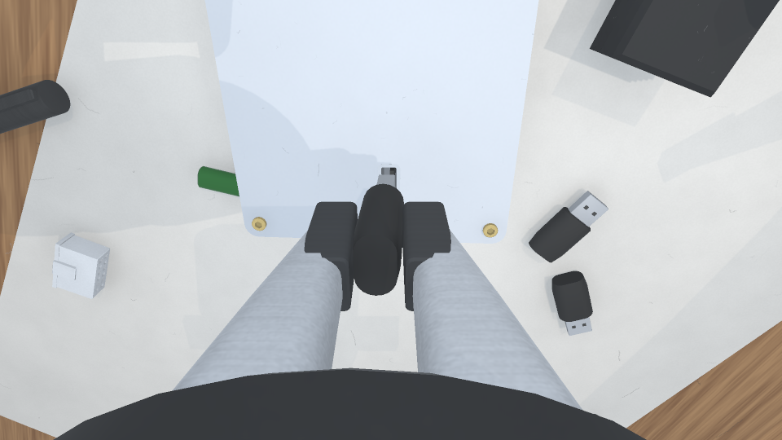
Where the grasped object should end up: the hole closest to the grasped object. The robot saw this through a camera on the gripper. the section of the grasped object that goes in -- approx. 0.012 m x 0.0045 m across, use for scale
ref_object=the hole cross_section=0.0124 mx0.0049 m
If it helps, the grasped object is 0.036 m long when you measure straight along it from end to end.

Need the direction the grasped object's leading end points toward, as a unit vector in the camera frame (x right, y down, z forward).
[0.06, -0.46, 0.88]

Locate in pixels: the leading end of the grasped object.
(387, 194)

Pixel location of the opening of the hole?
(389, 185)

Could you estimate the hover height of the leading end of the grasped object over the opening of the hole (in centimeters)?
1.97 cm

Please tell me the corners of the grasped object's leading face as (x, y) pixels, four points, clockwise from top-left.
(378, 174), (395, 174), (395, 213), (379, 213)

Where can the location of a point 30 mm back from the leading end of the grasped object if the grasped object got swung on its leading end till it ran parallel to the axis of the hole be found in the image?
(378, 251)

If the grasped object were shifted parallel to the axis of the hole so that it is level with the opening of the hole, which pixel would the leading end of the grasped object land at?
(391, 168)

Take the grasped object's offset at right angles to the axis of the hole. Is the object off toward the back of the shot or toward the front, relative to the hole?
Toward the front

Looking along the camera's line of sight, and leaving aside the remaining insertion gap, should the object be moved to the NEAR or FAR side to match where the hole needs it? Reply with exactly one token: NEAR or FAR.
FAR

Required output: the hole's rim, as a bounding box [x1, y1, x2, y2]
[381, 167, 396, 202]
